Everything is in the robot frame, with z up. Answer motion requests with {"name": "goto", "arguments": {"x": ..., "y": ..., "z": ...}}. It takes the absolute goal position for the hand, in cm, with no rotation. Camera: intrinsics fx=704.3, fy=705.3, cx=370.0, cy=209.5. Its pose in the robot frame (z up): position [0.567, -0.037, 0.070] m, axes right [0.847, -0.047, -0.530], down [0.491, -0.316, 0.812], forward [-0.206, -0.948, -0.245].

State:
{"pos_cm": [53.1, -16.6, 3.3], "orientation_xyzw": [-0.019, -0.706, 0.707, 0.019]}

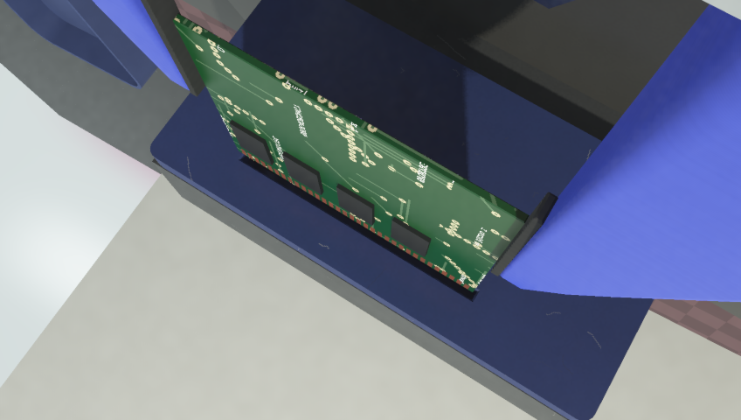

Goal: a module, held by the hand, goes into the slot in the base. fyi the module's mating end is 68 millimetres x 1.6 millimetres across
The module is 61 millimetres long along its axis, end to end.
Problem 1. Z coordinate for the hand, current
3.3 cm

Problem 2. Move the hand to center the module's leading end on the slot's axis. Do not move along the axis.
{"name": "goto", "arguments": {"x": 53.1, "y": -16.6, "z": 3.3}}
